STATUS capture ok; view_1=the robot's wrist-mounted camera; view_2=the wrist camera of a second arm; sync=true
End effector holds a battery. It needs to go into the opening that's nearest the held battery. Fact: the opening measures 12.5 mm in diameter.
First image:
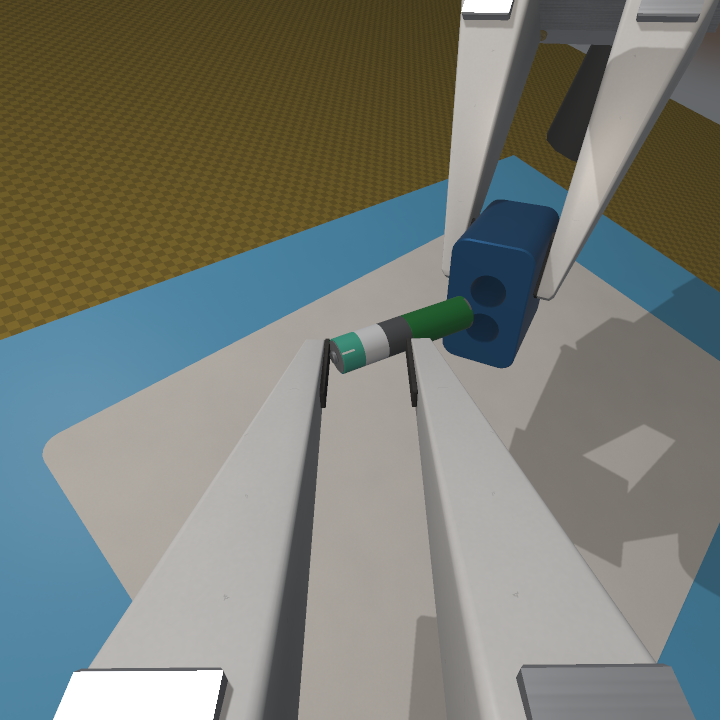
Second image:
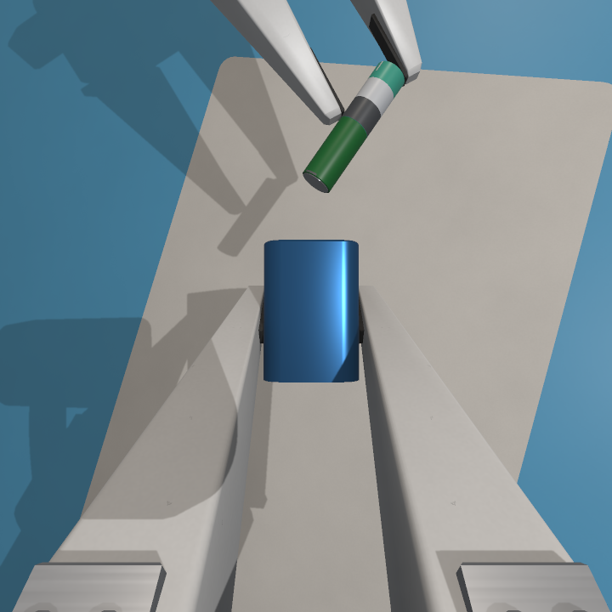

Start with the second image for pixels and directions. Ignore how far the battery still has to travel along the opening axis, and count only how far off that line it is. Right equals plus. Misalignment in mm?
1.9 mm

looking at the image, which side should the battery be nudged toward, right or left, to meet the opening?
left

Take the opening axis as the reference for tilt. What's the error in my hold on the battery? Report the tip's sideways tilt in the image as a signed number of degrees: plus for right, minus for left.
-34°

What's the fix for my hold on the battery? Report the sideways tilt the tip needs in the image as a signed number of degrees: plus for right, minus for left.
34°

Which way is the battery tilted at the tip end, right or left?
Left

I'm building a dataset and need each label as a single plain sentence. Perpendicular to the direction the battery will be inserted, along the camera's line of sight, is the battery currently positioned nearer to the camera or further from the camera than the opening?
It is positioned nearer to the camera.

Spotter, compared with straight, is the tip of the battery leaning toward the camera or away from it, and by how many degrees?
Toward the camera, 2°
